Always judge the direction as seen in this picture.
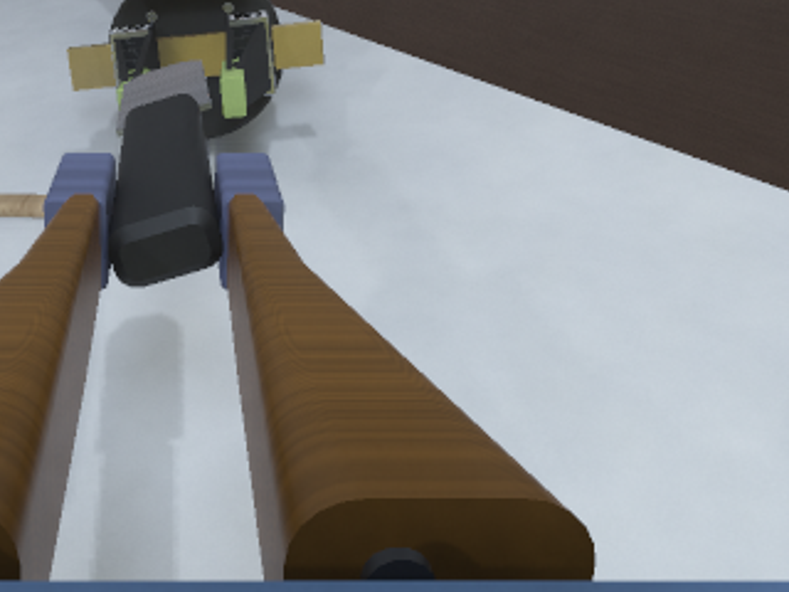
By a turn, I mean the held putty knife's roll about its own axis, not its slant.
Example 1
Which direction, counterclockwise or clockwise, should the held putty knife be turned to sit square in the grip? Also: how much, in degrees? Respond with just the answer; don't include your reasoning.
17 degrees clockwise

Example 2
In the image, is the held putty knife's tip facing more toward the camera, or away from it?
Away

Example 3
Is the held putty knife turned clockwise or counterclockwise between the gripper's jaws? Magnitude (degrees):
17 degrees counterclockwise
